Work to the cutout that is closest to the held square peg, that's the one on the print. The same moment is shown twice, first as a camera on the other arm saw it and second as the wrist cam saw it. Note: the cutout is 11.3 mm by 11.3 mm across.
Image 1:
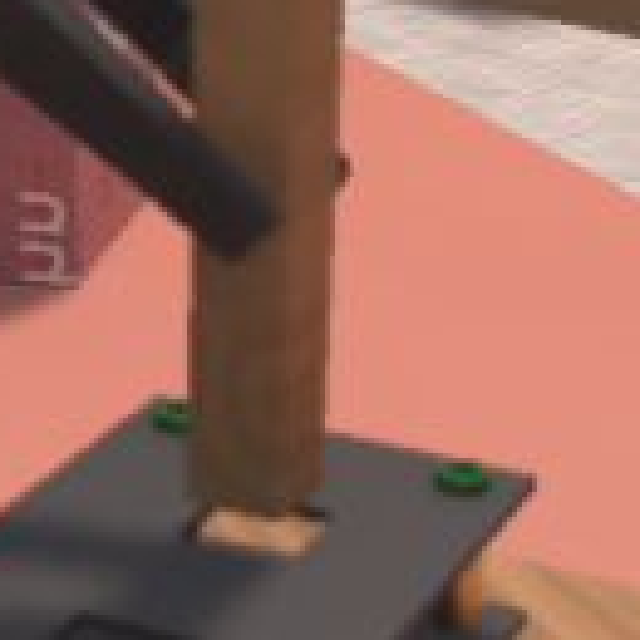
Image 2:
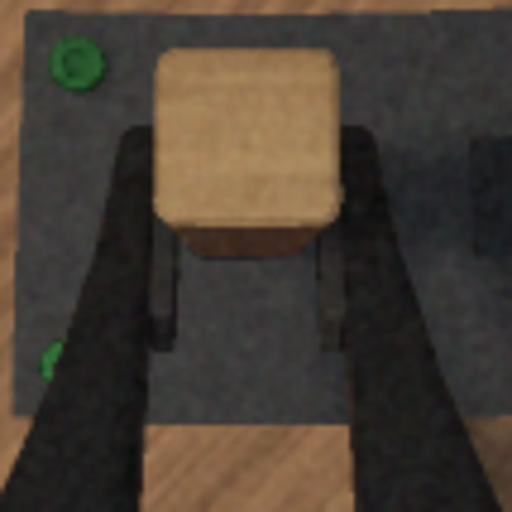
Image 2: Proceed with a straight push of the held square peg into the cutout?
Yes. It's lined up and straight, so push it straight in.
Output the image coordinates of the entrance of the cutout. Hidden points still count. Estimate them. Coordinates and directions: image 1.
(256, 523)
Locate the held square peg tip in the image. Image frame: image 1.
(254, 493)
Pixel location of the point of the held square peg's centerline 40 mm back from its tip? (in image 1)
(268, 57)
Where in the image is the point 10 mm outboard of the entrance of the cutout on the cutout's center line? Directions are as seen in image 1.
(258, 422)
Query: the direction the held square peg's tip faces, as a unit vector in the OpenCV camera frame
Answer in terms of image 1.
[-0.03, 0.92, 0.38]
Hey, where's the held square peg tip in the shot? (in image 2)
(247, 205)
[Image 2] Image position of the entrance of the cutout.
(247, 204)
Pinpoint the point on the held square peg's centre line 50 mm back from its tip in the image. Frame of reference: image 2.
(247, 156)
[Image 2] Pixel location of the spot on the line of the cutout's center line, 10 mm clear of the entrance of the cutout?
(247, 198)
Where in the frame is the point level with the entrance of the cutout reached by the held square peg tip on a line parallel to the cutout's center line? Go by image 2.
(247, 207)
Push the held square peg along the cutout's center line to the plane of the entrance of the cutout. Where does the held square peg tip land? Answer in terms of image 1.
(253, 523)
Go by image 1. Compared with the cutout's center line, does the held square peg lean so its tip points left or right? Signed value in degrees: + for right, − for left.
0
